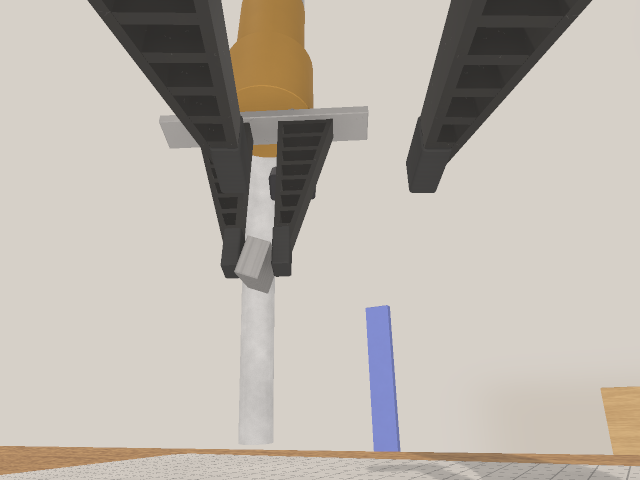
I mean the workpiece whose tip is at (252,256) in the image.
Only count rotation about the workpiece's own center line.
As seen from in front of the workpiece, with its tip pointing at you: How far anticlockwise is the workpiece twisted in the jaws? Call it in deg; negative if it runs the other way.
-19.3
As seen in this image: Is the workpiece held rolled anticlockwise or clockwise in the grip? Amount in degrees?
19.3° clockwise
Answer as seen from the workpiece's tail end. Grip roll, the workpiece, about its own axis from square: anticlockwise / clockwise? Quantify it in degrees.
19.3° anticlockwise
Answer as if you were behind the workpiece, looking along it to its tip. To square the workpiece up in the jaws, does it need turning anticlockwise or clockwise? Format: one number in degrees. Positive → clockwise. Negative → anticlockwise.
19.3
